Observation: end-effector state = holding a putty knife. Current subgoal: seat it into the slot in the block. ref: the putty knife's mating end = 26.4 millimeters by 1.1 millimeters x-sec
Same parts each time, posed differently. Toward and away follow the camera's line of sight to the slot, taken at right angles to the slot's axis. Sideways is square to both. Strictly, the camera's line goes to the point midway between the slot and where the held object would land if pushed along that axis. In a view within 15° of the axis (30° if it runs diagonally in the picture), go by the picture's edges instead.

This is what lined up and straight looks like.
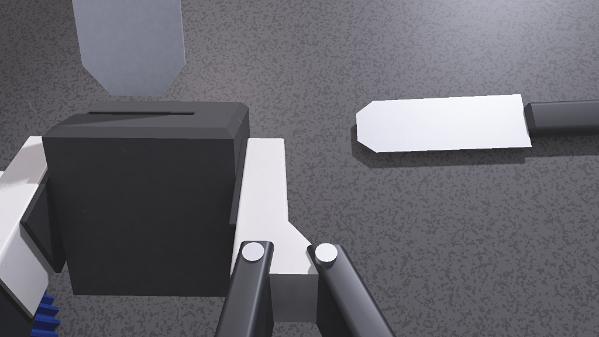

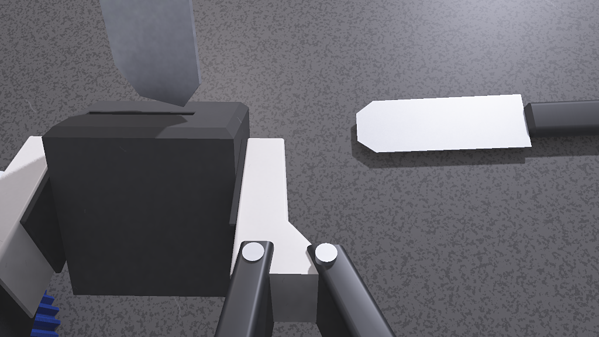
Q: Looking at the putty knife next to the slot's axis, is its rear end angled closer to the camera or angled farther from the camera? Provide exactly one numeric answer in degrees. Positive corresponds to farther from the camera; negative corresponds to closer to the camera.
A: -15
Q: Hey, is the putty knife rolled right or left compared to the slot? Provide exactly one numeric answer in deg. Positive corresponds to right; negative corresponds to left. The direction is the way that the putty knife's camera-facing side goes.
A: -23
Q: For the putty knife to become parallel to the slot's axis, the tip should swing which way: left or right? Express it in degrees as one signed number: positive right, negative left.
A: -4
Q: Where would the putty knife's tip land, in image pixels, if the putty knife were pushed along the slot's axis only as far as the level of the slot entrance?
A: [163, 112]
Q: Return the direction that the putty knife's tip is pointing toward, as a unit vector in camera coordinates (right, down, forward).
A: [-0.01, 0.80, 0.60]
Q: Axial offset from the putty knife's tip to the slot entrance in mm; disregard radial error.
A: 3.2 mm

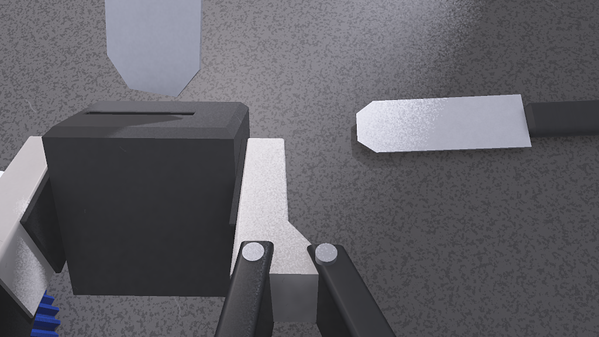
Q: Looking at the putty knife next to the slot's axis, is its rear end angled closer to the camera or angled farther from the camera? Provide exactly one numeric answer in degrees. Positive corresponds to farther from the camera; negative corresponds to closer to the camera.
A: -2
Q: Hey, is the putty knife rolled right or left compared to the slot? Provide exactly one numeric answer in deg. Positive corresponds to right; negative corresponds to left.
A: -15
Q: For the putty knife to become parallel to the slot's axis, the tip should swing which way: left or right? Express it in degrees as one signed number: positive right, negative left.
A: 5
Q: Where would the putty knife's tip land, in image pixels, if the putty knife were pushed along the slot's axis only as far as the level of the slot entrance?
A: [155, 113]
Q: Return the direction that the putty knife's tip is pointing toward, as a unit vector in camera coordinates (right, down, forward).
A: [-0.10, 0.93, 0.36]
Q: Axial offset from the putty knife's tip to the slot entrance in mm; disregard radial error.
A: 5.5 mm

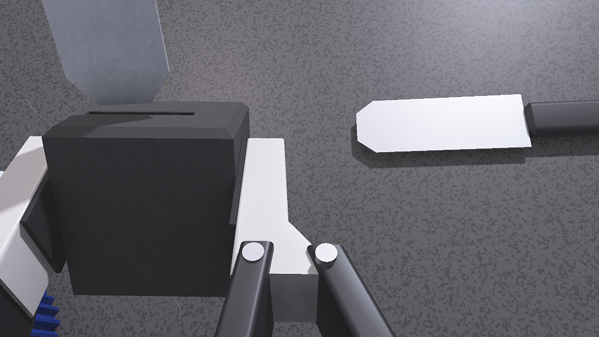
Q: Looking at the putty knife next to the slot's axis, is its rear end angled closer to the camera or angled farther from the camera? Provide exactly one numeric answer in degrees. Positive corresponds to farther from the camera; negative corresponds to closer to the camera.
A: -7
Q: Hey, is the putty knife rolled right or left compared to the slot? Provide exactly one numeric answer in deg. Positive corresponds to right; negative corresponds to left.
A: 0
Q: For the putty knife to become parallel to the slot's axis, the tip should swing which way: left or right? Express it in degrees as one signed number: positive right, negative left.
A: -6
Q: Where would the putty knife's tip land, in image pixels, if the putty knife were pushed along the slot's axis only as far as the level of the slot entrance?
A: [126, 114]
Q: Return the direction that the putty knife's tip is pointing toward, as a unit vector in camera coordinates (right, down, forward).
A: [0.05, 0.86, 0.50]
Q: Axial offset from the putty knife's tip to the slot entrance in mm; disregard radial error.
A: 2.8 mm

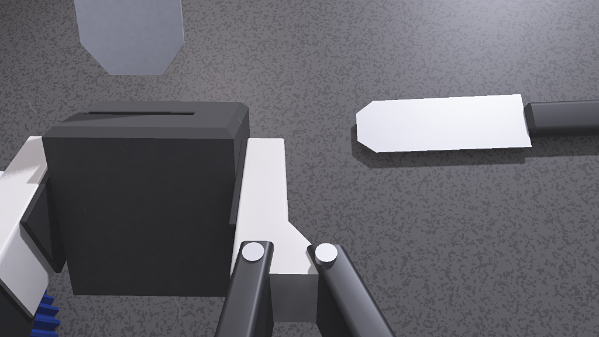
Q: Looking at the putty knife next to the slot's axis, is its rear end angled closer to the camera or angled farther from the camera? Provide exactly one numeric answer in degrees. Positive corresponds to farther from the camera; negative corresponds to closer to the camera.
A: 1
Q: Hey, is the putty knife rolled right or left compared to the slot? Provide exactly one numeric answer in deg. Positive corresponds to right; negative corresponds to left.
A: 1
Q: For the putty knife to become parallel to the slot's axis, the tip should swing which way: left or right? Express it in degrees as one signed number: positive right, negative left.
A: 0
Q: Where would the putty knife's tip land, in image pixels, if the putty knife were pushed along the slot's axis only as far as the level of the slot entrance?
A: [140, 110]
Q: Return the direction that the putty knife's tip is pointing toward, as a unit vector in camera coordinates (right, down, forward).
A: [0.00, 0.94, 0.35]
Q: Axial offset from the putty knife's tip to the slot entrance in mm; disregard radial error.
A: 9.8 mm

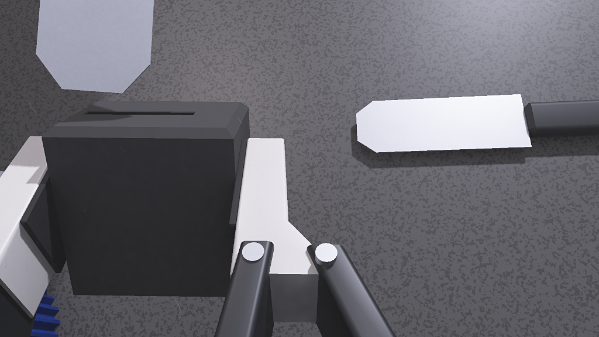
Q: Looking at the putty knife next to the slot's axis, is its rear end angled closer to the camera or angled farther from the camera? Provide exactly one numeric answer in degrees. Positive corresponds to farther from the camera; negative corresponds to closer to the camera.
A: 24
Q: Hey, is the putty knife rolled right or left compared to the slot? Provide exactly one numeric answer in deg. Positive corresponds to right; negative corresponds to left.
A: 12
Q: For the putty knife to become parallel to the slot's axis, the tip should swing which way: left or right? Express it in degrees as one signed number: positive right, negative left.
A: 11
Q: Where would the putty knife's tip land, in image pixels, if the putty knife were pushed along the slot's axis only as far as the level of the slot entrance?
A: [97, 119]
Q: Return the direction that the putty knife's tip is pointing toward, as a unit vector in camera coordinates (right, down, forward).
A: [-0.03, 1.00, -0.08]
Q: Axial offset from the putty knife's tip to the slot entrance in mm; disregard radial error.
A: 7.3 mm

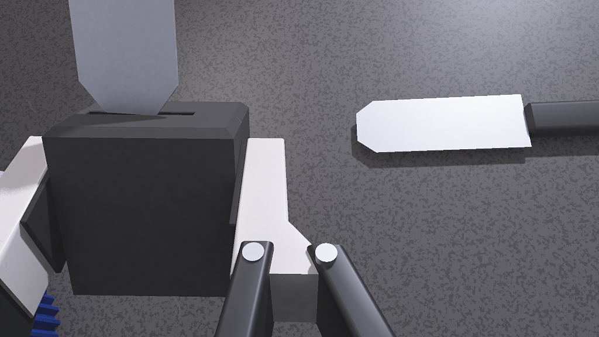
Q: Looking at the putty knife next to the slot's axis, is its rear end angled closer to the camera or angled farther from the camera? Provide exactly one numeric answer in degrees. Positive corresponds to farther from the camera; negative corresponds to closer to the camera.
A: 1
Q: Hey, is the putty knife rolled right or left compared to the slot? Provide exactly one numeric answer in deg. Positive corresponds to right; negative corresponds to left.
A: -6
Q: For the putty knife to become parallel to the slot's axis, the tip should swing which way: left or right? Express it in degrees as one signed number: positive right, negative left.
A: 2
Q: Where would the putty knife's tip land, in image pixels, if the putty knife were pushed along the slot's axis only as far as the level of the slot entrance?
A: [131, 114]
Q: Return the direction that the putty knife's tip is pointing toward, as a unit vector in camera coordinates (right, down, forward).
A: [-0.03, 0.94, 0.34]
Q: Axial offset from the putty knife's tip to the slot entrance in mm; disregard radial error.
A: 0.3 mm
